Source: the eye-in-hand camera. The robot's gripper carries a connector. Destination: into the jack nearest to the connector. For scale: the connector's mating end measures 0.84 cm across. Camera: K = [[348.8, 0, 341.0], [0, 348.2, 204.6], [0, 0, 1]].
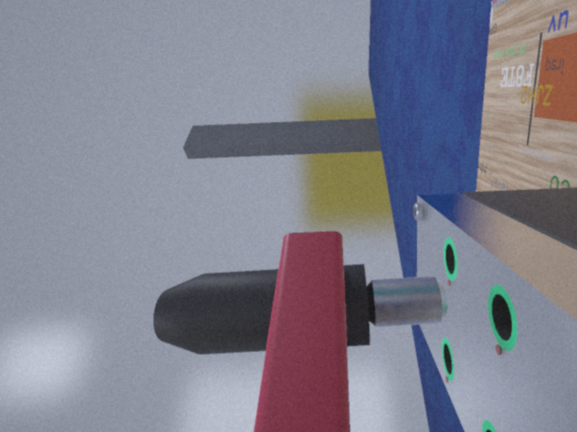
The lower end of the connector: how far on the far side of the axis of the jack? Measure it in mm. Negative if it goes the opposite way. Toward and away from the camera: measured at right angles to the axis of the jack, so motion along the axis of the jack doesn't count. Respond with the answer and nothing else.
-6.1

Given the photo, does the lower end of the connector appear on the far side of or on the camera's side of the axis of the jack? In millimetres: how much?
Camera's side, 6.1 mm

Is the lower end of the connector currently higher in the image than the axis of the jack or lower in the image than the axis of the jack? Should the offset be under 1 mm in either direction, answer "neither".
Higher

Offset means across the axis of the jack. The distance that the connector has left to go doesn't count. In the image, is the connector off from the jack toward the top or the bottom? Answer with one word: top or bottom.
top

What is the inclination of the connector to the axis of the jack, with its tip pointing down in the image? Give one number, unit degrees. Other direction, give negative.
-0.9

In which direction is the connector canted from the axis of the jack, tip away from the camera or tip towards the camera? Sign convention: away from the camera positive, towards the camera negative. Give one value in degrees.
-1.3
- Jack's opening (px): (501, 316)
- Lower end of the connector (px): (442, 298)
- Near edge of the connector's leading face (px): (446, 298)
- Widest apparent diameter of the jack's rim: 48 px
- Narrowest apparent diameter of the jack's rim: 19 px
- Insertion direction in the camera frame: [1.00, -0.04, 0.00]
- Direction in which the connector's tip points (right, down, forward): [1.00, -0.06, -0.02]

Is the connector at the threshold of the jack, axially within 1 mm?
No
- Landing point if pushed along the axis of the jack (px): (512, 296)
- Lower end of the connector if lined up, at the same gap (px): (437, 319)
